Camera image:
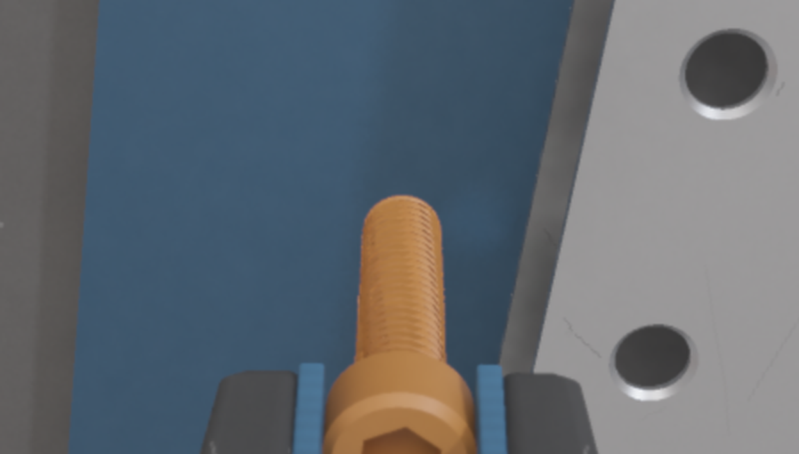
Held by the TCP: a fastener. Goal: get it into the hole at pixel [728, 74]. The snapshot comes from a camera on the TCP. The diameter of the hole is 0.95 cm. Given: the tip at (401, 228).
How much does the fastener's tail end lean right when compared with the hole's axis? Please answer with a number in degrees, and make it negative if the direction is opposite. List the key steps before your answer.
Tip at (401, 228)
30 mm back along its center line: (400, 399)
If it were straight, that would be at (411, 399)
The difference has a component of 10.6 px left
At about 11.78 px/mm, that's 10.6 / 11.78 = 0.9 mm
Its tail end leans asin(0.9 / 30) = 2° that way, so its tip points right
=> -2
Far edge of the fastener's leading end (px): (412, 260)
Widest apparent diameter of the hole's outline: 86 px
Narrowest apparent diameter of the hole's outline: 75 px
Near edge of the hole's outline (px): (719, 37)
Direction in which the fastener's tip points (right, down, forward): [0.00, -0.44, 0.90]
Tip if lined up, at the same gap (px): (774, 160)
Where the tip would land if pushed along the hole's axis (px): (396, 136)
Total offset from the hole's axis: 37.9 mm
